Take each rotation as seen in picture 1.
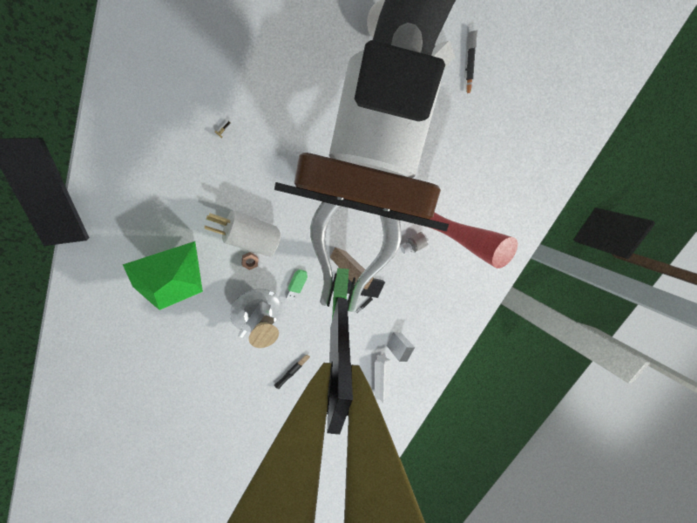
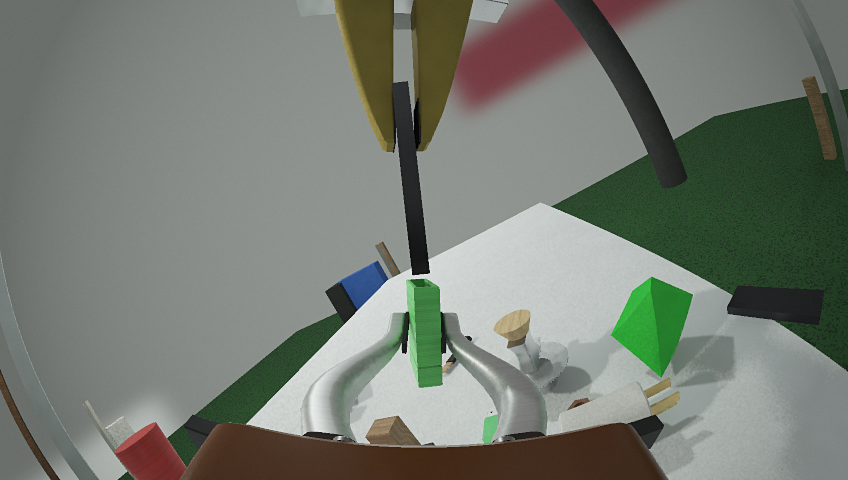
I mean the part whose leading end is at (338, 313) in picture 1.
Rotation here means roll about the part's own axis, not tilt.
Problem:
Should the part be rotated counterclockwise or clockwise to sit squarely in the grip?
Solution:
Counterclockwise

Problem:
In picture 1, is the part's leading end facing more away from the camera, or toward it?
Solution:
Away
